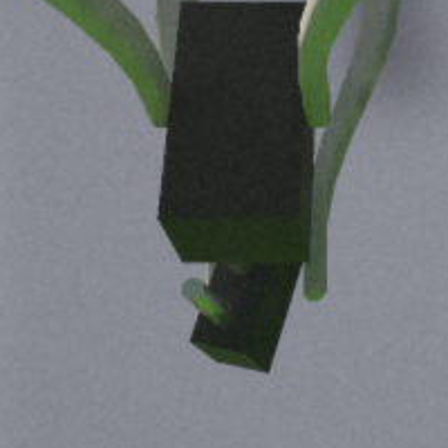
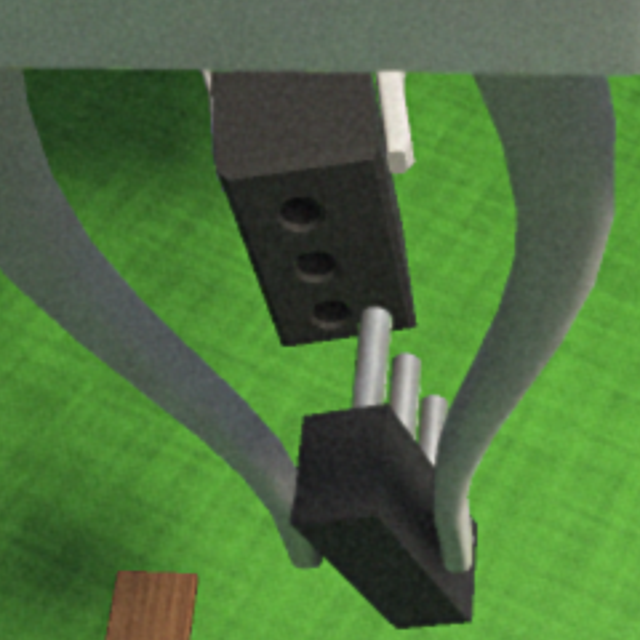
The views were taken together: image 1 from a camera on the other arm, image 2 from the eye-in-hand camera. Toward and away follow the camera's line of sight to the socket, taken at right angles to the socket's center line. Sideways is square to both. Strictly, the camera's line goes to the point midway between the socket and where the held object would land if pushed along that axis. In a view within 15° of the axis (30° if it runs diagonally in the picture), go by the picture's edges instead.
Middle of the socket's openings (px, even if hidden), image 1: (262, 165)
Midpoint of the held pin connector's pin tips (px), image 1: (211, 232)
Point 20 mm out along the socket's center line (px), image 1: (274, 203)
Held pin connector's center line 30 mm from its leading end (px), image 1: (257, 279)
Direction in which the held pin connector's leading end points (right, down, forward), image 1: [-0.19, -0.45, -0.87]
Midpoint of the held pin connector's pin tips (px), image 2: (406, 362)
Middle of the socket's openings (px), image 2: (316, 267)
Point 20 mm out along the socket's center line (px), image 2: (327, 371)
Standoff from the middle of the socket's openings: 14.5 mm
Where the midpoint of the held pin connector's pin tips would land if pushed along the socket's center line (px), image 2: (396, 290)
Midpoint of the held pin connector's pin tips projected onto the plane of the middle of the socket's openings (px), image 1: (199, 205)

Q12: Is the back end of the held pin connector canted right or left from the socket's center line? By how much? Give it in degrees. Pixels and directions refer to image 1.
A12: Right, 9.6 deg

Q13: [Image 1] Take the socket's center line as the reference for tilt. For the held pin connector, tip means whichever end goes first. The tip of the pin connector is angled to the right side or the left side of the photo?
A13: It is angled to the left side.

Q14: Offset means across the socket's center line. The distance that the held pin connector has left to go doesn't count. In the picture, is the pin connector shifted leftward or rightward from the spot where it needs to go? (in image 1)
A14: It's shifted leftward.

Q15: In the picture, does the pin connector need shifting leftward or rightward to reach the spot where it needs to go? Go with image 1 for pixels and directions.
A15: It needs shifting rightward.

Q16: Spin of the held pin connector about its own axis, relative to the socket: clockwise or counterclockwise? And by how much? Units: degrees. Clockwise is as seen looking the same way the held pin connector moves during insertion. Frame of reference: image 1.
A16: Counterclockwise, 14.6 deg

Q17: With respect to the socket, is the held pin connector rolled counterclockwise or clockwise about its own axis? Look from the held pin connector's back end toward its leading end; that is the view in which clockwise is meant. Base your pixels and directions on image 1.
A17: Counterclockwise

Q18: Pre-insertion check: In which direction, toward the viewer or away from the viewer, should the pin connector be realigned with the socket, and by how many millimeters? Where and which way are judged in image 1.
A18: Away from the viewer, 3.3 mm

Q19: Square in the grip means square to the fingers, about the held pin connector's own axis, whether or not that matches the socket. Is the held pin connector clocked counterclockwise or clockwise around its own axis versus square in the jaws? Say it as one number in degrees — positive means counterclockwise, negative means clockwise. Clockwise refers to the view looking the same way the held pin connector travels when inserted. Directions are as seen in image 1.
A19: +16.0

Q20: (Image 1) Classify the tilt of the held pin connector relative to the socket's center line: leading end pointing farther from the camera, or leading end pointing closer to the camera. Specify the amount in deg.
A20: Farther, 4.7 deg

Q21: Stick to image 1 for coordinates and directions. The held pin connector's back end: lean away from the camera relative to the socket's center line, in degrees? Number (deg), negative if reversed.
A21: -4.7

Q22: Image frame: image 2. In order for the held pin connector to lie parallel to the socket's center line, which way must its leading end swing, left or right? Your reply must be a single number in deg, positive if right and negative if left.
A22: -10.6
